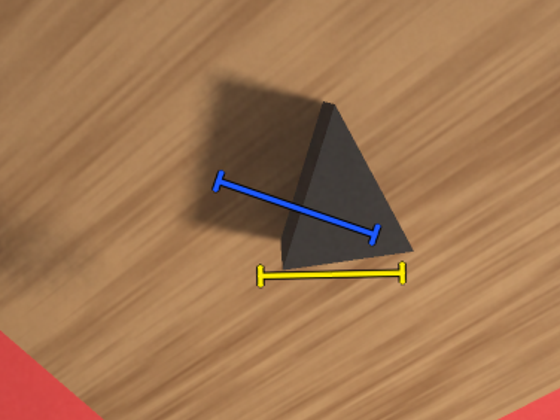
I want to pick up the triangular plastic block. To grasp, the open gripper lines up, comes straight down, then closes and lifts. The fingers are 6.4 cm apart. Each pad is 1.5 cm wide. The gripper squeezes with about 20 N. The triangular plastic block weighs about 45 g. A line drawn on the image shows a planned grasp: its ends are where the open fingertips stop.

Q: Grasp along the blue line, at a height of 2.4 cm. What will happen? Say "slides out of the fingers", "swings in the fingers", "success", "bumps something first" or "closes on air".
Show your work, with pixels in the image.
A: Open fingertips: [218, 181] and [374, 234]
Way in: a finger hits the triangular plastic block at [379, 249].
Answer: bumps something first
